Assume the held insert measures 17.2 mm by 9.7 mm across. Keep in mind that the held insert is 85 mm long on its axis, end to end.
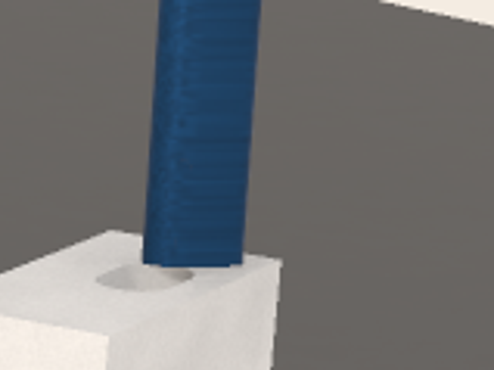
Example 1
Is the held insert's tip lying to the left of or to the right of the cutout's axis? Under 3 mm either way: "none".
Right
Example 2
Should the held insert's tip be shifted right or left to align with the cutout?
Left
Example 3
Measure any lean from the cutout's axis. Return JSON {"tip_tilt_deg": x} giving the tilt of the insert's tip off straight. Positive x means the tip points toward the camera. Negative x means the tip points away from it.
{"tip_tilt_deg": 7.1}
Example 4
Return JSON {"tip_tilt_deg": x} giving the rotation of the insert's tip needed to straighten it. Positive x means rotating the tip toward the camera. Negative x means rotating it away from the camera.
{"tip_tilt_deg": -7.1}
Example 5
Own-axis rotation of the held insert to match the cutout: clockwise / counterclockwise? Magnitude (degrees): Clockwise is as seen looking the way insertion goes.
29.1° counterclockwise
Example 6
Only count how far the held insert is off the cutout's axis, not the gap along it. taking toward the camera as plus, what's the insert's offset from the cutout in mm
-7.0 mm
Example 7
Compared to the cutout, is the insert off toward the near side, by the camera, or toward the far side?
Toward the far side, 7.0 mm.
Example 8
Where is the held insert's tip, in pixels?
[192, 263]
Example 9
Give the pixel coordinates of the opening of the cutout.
[145, 277]
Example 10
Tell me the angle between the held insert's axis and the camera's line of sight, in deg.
83.5
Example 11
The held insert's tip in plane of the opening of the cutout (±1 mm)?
Yes
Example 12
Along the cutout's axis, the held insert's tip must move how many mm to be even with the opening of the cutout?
1.0 mm
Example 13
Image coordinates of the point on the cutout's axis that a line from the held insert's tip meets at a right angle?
[145, 270]
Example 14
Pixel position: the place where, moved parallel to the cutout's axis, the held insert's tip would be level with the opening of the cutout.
[191, 269]
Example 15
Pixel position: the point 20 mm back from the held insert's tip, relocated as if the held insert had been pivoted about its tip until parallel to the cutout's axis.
[203, 137]
